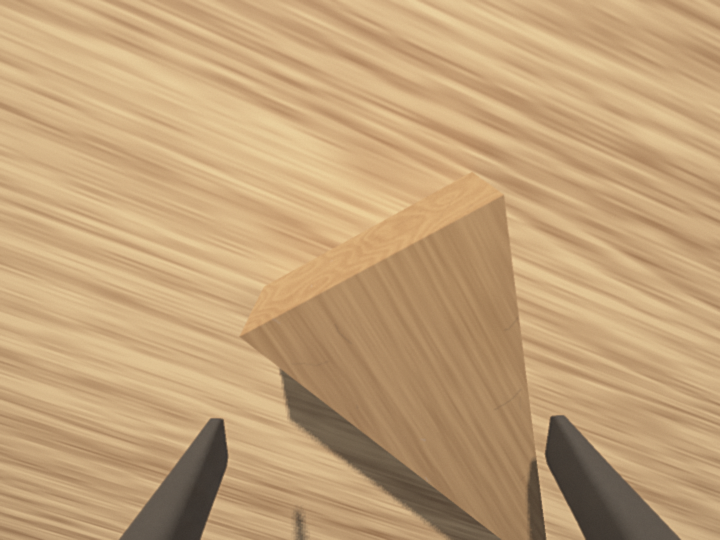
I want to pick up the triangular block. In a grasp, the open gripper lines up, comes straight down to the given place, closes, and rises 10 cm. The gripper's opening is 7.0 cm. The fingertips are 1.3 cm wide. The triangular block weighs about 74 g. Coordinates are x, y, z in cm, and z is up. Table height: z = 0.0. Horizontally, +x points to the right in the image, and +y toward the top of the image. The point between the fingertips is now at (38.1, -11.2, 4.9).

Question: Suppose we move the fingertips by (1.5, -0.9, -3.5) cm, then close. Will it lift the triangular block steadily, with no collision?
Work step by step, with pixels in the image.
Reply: Open fingertips: (312, 384) and (552, 382)
Their height above the table: 1.3 cm
Way in: clear.
The fingers overlap it by 1.9 cm from their tips.
Width at the pads: 5.2 cm
Once gripped, the pads press on it about 15° from head-on.
Weight: about 74 g
Center of mass: (429, 358), 1.0 cm horizontally from the middle of where it's gripped
The pads can hold that.
Answer: Yes.

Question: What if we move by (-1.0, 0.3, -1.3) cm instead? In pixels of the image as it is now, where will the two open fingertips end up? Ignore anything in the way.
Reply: (198, 393) and (487, 390)

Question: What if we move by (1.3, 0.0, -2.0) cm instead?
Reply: (296, 386) and (568, 384)

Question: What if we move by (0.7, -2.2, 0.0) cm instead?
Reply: (266, 517) and (566, 515)

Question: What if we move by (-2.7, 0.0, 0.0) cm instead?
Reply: (104, 438) and (425, 436)

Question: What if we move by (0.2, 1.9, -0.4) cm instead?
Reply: (233, 355) and (563, 352)
